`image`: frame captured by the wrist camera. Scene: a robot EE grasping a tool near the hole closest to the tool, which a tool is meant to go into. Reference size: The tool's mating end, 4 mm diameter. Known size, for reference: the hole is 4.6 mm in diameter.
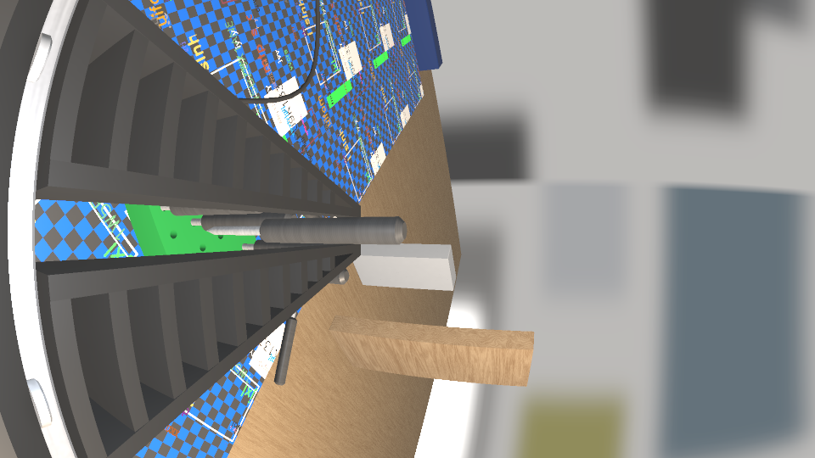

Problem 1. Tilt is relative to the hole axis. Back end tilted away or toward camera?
away
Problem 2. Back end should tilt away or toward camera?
toward
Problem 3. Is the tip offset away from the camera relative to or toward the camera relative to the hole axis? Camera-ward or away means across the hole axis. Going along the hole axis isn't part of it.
away
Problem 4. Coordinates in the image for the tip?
(207, 230)
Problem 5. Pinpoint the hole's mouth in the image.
(173, 234)
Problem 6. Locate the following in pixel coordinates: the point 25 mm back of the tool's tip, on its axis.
(244, 230)
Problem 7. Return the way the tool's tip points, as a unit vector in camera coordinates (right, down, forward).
[-0.96, 0.00, 0.27]
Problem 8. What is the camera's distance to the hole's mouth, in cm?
19.8 cm
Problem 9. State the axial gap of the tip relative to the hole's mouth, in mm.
27.6 mm
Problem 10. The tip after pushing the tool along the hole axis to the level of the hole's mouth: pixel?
(176, 230)
